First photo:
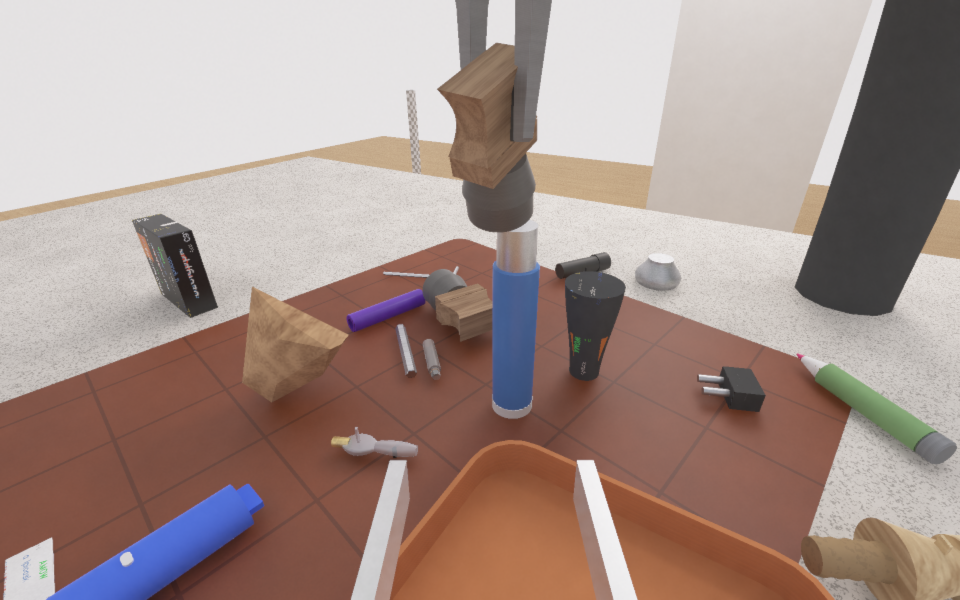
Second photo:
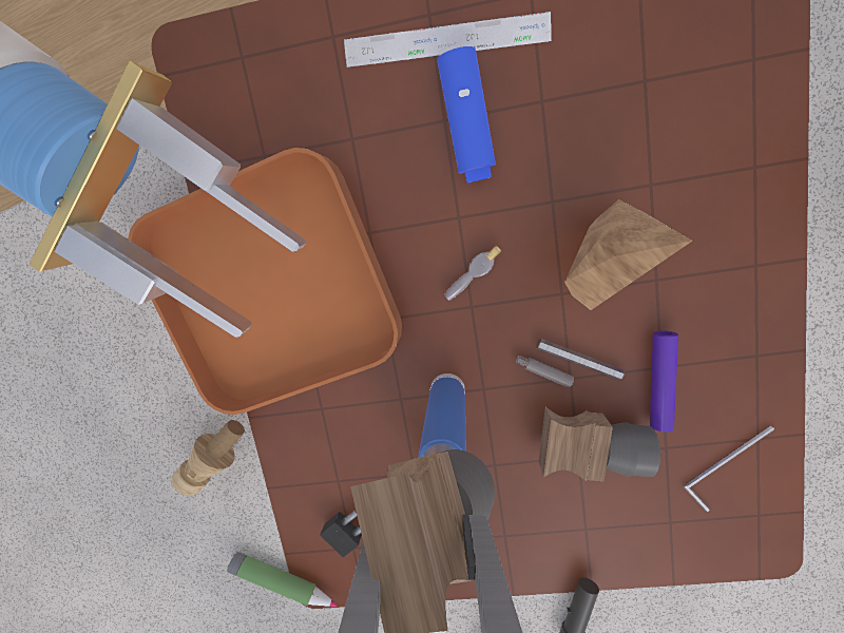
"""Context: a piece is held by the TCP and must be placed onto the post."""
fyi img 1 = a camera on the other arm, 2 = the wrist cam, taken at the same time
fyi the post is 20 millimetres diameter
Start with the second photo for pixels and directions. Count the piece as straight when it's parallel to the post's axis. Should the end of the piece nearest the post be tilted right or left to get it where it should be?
left
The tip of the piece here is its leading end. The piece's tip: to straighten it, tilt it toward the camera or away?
Toward, by 17°.
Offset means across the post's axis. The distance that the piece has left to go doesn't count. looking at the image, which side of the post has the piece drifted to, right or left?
right
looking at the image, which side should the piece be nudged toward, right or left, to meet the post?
left
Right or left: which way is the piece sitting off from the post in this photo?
right
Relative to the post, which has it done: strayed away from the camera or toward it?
toward
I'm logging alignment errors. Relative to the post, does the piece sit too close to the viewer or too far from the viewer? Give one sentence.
It sits too close to the viewer.
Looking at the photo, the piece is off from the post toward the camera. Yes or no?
Yes
